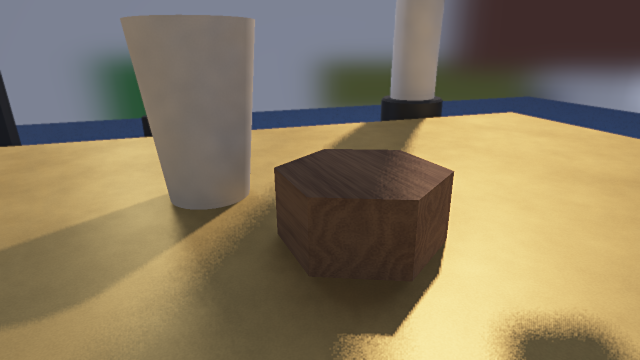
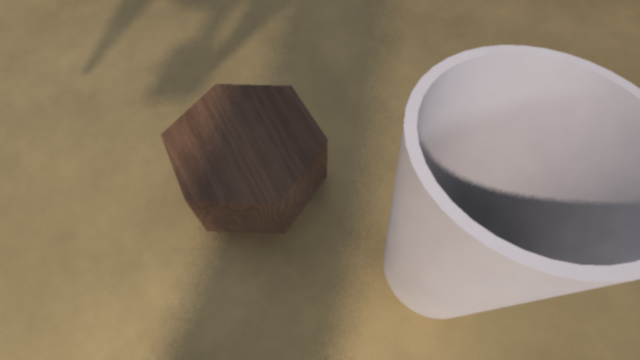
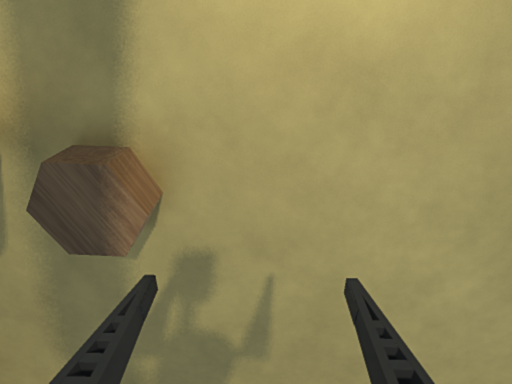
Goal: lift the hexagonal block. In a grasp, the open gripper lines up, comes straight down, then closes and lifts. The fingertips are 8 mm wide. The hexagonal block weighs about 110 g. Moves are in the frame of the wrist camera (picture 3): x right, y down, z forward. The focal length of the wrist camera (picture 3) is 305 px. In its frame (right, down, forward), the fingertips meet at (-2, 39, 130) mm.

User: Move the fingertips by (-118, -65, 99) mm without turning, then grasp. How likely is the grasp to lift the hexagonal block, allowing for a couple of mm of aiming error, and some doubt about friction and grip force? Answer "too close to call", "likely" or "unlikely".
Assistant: too close to call

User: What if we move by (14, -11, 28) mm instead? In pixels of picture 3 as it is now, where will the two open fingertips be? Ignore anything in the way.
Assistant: (202, 245) and (357, 247)

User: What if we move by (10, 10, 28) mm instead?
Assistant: (192, 286) and (347, 288)

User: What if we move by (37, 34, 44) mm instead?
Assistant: (245, 318) and (387, 321)

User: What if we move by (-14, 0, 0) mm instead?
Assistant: (125, 282) and (312, 285)

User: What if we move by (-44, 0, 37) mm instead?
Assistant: (99, 262) and (244, 264)

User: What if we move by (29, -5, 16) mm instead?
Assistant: (227, 262) and (395, 264)
